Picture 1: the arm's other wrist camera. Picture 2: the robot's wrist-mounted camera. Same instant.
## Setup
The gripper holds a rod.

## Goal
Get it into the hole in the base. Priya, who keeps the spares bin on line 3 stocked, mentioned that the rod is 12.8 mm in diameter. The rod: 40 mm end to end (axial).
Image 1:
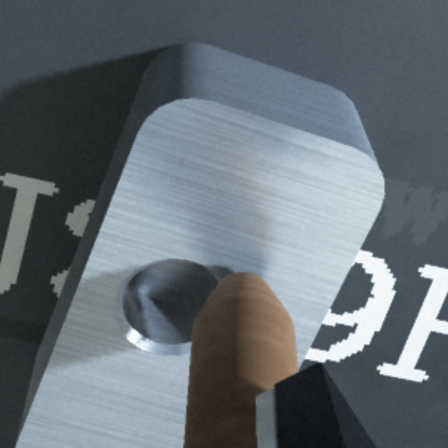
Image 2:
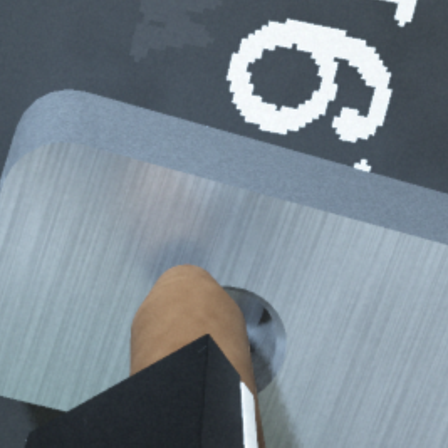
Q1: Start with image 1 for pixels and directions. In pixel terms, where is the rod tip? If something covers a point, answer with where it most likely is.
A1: (243,296)
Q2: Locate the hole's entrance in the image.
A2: (173,308)
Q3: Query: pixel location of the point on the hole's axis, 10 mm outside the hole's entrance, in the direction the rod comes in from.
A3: (172,361)
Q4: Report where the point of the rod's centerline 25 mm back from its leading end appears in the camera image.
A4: (244,444)
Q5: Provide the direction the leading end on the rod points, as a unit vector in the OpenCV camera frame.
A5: [0.02, -0.30, 0.95]
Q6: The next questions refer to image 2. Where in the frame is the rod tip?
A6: (185,293)
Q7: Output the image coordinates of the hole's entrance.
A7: (221,346)
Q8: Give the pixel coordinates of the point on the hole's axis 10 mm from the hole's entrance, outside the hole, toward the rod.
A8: (231,399)
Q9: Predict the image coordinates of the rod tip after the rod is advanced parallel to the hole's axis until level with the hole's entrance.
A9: (183,279)
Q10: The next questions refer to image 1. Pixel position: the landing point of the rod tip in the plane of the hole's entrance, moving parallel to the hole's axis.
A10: (241,281)
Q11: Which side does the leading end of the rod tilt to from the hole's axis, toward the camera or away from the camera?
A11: Away
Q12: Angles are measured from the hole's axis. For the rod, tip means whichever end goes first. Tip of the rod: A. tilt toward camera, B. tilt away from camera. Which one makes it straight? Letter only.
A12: A
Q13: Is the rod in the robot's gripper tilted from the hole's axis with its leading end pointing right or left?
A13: Right
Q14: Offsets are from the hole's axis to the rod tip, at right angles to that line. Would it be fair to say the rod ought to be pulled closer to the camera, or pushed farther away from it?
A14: pushed
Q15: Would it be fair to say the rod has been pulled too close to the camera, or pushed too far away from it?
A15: pulled
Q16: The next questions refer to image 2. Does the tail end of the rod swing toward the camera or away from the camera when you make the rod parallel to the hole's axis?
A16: Toward
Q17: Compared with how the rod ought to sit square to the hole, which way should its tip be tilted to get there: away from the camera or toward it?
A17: Away from the camera
